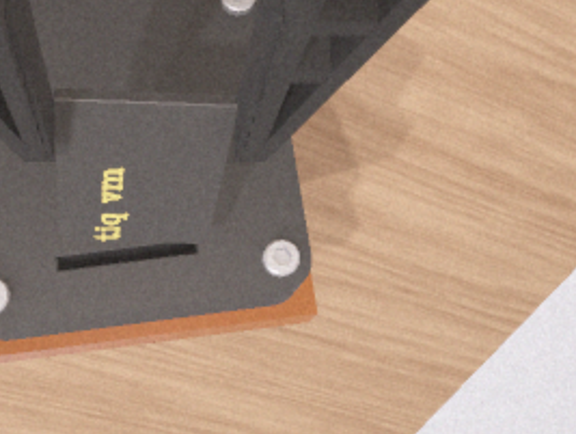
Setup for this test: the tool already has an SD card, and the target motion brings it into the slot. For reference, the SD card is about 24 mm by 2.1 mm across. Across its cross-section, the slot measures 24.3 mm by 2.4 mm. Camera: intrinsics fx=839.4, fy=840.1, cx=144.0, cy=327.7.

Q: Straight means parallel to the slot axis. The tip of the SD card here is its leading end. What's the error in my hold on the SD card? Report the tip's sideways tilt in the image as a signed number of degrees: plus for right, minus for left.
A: -3.7°
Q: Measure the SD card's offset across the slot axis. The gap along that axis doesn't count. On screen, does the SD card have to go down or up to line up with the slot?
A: Down
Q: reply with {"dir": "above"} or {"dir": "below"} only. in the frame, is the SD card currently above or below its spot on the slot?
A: {"dir": "above"}
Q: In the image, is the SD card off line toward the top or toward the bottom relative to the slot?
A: Toward the top
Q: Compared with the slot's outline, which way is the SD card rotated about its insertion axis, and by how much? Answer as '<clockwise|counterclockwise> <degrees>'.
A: clockwise 7.6
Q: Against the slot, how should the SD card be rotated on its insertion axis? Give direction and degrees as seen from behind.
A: Anticlockwise 7.6°
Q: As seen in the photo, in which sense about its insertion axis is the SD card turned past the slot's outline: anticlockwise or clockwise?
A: clockwise
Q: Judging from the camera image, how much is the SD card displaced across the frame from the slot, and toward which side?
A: 1 mm toward the right
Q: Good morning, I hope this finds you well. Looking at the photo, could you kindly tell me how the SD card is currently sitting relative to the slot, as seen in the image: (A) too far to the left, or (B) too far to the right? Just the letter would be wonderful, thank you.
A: B
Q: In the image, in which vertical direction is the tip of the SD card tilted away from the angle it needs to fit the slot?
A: Down
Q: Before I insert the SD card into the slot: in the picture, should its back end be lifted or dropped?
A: Dropped
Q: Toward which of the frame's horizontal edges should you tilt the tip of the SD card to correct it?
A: Toward the top edge
